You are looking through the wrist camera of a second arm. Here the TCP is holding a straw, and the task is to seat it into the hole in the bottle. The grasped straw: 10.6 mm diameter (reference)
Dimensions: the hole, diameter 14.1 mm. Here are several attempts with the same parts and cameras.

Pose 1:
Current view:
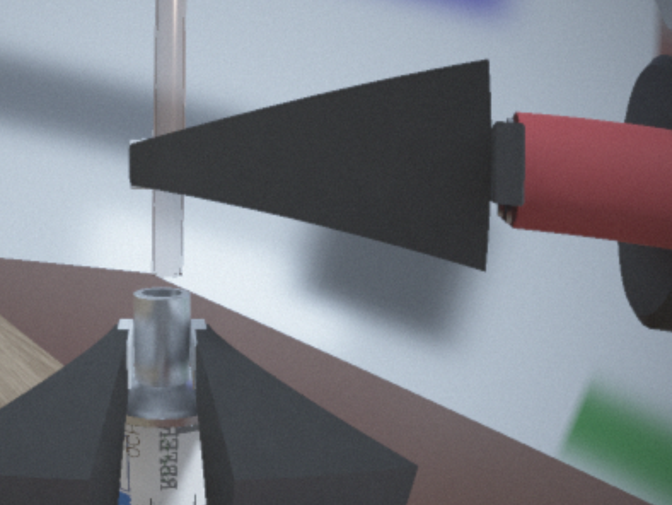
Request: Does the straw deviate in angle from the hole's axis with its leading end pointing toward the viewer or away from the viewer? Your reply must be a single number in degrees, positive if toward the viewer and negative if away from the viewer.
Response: 1
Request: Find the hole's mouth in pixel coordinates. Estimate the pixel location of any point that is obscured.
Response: (162, 292)

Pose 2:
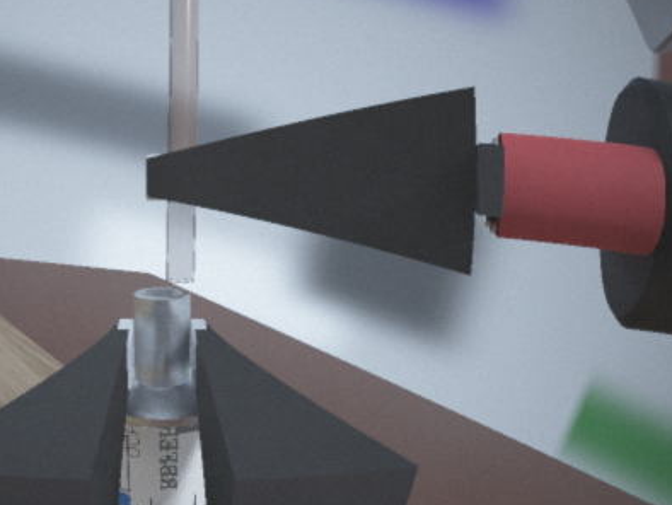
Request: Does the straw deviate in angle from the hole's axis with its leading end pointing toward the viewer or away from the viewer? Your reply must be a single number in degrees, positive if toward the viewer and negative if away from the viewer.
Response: 0
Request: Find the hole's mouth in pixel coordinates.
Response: (162, 292)
